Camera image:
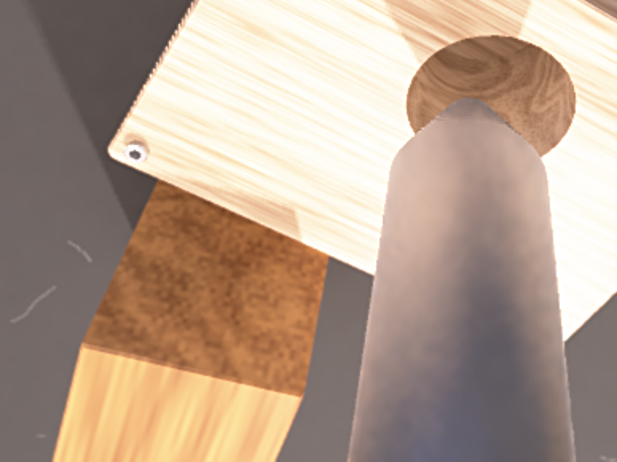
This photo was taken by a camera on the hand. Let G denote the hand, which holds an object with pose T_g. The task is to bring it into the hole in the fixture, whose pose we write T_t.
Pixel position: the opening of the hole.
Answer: (490, 106)
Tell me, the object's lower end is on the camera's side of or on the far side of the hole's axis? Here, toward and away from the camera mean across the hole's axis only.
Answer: far side
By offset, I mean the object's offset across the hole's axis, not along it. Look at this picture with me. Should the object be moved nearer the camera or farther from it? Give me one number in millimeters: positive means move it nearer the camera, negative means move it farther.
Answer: +1.5 mm
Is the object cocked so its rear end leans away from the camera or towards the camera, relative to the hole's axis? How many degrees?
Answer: away, 1°
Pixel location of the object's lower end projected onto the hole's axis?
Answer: (491, 110)
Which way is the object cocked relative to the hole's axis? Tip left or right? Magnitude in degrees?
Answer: right, 2°
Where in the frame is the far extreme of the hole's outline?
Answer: (493, 171)
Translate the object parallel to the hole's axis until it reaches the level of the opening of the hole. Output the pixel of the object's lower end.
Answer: (469, 112)
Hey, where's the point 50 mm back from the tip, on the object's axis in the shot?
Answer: (464, 350)
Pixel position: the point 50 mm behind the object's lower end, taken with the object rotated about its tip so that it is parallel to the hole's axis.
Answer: (473, 346)
